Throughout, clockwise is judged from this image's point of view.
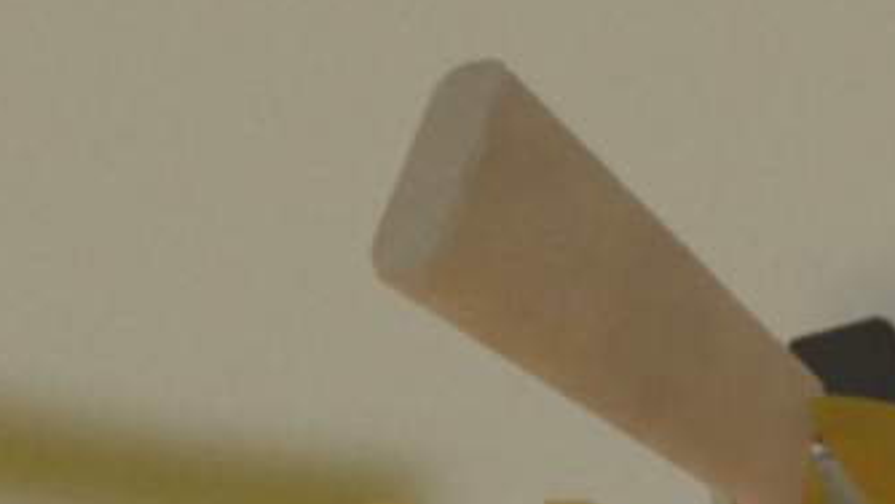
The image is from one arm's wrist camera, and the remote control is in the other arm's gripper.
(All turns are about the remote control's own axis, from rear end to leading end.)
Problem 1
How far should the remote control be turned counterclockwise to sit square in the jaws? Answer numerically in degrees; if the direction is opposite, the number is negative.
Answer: 23

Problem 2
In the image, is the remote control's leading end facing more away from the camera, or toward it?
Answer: toward
